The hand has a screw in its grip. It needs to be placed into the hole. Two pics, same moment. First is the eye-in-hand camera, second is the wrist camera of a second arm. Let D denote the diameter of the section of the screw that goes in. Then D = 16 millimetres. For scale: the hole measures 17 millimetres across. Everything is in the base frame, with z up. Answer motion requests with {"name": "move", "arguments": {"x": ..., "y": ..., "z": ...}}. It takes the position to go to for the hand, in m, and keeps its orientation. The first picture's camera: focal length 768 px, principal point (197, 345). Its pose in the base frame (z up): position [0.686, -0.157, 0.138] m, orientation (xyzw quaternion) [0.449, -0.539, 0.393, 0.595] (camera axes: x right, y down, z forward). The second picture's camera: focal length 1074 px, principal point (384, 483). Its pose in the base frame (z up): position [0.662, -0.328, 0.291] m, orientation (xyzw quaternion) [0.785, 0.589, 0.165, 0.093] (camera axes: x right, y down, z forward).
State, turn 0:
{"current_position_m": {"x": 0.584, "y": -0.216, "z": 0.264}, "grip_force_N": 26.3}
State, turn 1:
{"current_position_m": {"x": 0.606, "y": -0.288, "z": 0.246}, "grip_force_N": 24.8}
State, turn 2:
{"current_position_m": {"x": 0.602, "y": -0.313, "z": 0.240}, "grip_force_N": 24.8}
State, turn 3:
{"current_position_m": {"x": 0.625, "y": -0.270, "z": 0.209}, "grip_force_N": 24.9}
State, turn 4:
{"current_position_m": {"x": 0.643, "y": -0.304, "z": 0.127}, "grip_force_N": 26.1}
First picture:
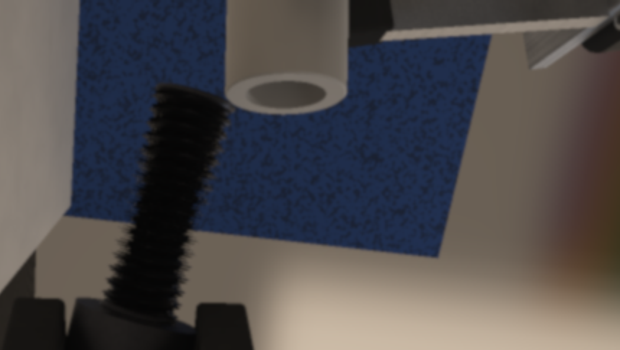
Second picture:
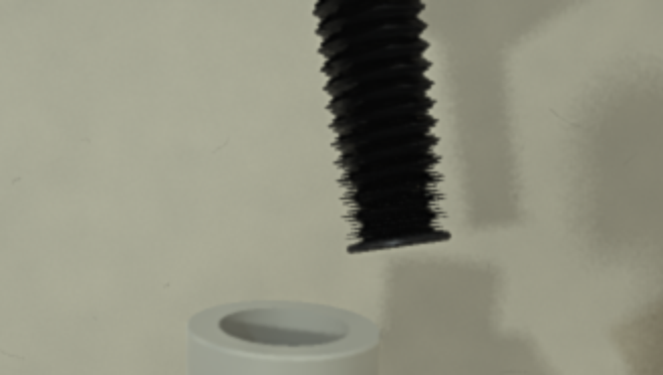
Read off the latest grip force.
26.1 N

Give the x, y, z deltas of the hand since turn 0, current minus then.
{"x": 0.059, "y": -0.088, "z": -0.137}
